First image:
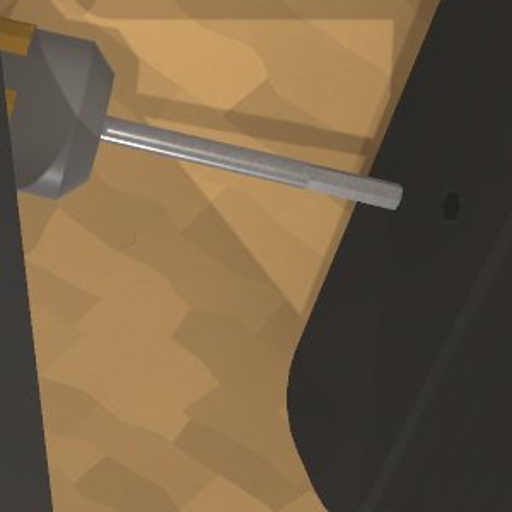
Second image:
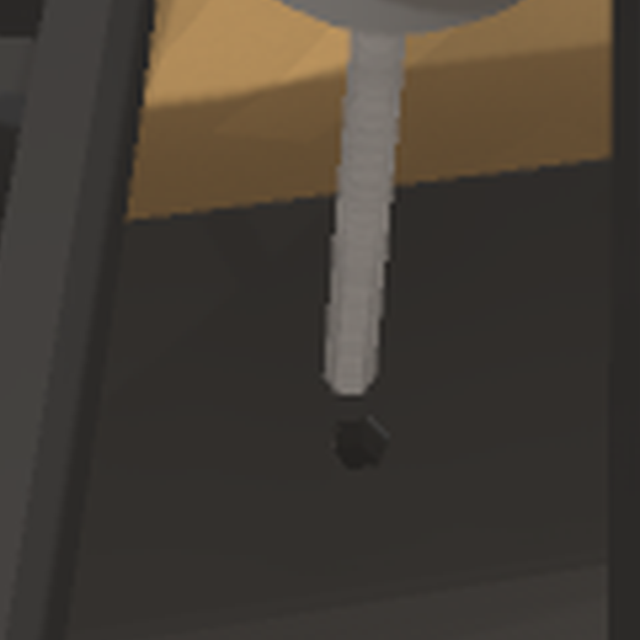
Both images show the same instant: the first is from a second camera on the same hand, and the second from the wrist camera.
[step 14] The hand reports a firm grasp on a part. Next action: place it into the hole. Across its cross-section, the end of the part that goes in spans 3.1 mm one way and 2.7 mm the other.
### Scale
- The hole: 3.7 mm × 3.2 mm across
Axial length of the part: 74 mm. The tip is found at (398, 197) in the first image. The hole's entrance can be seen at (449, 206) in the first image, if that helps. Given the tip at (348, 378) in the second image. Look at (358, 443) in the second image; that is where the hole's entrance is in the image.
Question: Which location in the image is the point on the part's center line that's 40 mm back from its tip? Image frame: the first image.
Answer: (44, 114)

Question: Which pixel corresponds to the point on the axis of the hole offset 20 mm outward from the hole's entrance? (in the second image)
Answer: (397, 282)

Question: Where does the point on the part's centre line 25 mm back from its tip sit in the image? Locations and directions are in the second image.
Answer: (374, 71)

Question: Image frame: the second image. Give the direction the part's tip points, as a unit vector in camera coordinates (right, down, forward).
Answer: [-0.05, 0.82, 0.57]

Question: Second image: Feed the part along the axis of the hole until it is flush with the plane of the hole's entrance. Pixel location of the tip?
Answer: (340, 414)

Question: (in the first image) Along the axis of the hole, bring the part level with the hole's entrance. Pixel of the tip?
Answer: (439, 201)

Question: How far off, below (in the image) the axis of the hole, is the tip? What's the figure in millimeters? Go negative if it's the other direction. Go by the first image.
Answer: -0.4

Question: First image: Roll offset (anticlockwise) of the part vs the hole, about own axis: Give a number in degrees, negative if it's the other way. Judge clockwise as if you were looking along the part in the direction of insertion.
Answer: -16.3

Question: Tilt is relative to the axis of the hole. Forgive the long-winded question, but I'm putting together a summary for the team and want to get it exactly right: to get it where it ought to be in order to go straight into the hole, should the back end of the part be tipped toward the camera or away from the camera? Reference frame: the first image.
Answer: Toward

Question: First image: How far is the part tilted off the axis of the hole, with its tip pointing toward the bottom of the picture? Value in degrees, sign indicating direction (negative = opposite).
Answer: +7.8

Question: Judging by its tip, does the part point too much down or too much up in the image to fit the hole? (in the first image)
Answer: down

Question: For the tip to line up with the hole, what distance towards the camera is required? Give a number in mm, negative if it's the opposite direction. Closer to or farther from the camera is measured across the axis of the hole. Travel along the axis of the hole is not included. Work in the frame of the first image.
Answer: +2.1

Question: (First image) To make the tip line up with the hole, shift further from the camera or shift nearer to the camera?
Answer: nearer
